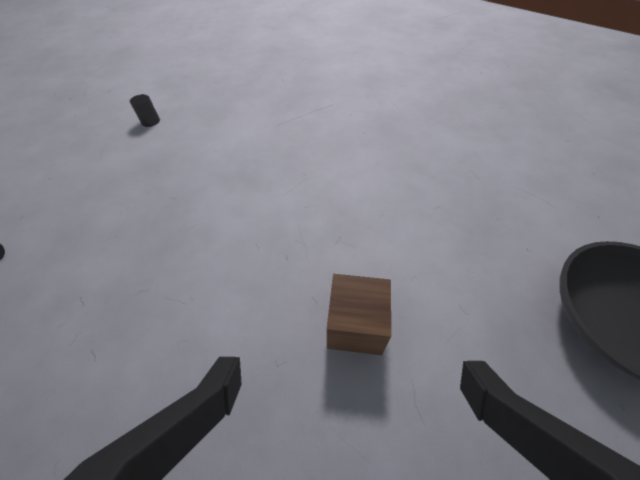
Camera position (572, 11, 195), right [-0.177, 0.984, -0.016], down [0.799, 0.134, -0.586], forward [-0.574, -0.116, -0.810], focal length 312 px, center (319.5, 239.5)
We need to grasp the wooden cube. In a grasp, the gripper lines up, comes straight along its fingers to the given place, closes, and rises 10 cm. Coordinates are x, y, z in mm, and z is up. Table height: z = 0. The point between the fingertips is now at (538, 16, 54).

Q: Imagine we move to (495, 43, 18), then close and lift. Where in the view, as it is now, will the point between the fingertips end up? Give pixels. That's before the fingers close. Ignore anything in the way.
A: (400, 319)

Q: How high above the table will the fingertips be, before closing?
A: 18 mm

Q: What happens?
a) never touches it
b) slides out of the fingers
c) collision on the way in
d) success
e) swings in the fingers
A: d

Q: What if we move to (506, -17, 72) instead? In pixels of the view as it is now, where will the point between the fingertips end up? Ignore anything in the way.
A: (288, 276)

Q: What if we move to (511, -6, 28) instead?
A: (314, 325)

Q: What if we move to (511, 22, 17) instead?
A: (362, 340)

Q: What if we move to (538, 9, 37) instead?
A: (332, 378)

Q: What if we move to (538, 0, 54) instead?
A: (312, 365)

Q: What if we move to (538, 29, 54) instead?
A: (380, 377)

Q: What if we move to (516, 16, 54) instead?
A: (355, 323)

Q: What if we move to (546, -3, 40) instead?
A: (303, 389)
